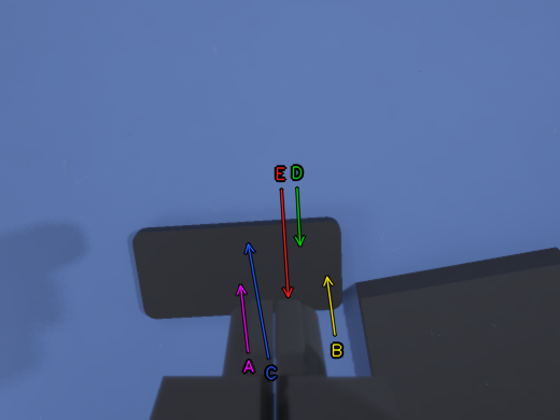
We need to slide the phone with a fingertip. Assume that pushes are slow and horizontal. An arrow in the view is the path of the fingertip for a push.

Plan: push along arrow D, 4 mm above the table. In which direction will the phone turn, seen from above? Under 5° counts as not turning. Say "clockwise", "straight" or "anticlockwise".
clockwise
